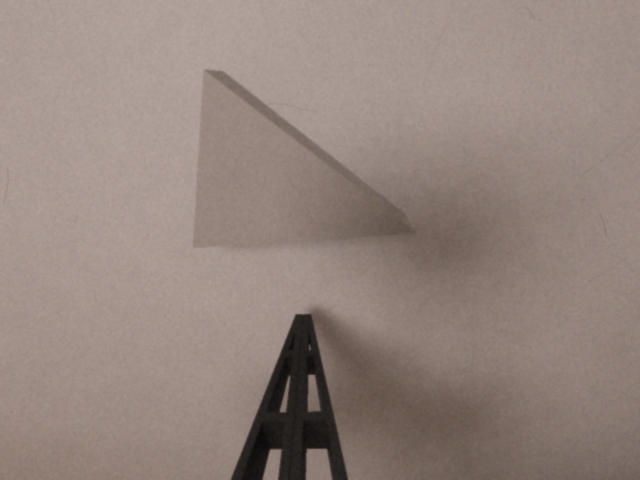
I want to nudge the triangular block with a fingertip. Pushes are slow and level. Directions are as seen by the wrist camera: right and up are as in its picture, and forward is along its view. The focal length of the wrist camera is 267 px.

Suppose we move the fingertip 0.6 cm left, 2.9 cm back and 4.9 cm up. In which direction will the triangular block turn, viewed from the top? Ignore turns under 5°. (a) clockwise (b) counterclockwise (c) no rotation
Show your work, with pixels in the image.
The push goes from (303, 318) to (283, 208).
In the image, it goes mostly up.
The center of mass is at (279, 186). Projected to the push's height, it's at (278, 190).
The push's line passes through the center of mass.
Pushing up, through the center of mass, slides it with almost no turn.
Answer: c

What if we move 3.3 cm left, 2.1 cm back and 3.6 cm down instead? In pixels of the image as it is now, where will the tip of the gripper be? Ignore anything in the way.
(218, 425)

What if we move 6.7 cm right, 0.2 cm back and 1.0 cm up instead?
(448, 298)
